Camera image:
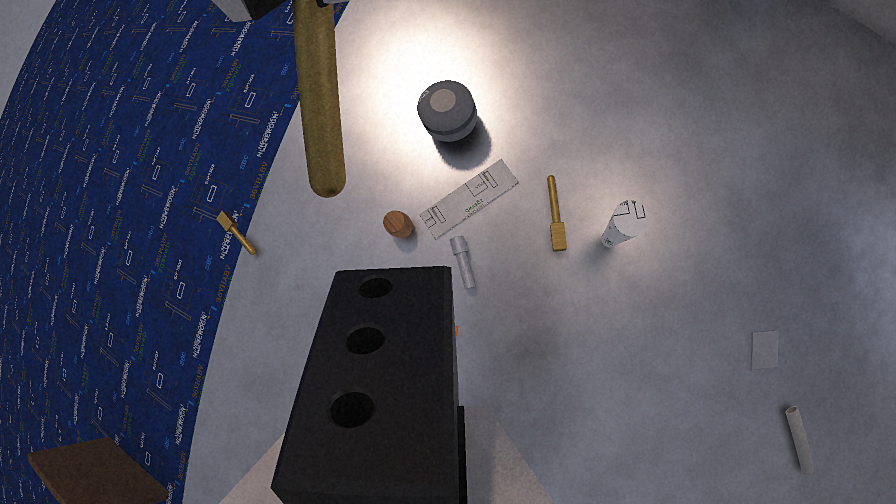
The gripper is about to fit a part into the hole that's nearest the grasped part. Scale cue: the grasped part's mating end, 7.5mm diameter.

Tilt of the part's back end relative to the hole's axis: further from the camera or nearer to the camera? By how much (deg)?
Further, 3°

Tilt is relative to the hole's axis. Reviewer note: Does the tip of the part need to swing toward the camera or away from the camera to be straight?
The tip needs to swing 3° away from the camera.
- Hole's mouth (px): (375, 285)
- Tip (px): (329, 196)
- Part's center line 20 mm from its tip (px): (319, 99)
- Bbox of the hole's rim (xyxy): [358, 275, 392, 296]
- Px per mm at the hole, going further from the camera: 2.6
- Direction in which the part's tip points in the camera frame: [0.01, 0.87, 0.49]

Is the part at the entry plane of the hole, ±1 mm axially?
No
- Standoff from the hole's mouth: 24 mm
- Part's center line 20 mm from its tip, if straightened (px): (312, 101)
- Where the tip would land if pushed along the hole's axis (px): (349, 289)
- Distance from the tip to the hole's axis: 6 mm
